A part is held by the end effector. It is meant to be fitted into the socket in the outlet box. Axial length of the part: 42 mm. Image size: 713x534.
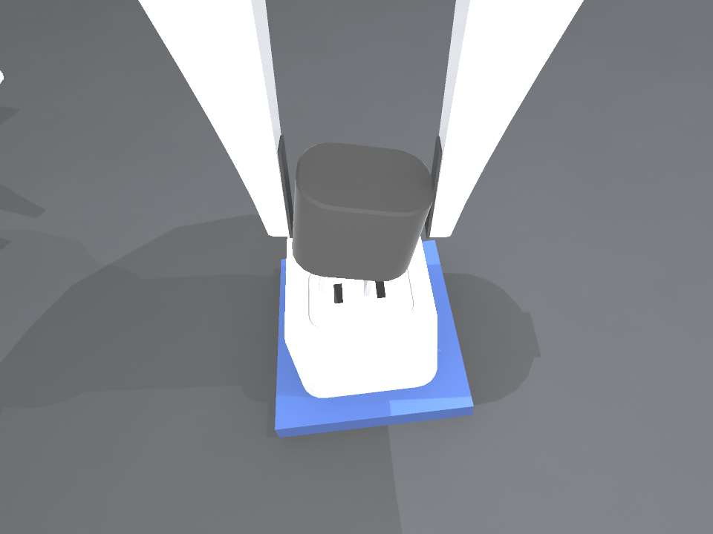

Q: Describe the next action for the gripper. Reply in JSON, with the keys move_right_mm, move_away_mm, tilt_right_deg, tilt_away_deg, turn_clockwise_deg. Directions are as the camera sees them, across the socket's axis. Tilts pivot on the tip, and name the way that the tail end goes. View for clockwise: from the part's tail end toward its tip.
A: {"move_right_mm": 4.1, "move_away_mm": 3.7, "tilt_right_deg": -13, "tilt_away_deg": 6, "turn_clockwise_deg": -4}
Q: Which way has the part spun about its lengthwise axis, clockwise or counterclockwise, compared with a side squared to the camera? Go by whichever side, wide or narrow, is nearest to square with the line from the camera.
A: Counterclockwise
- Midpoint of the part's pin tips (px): (343, 285)
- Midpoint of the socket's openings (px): (359, 290)
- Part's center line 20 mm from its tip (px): (352, 241)
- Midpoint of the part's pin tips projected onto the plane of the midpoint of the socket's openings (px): (347, 303)
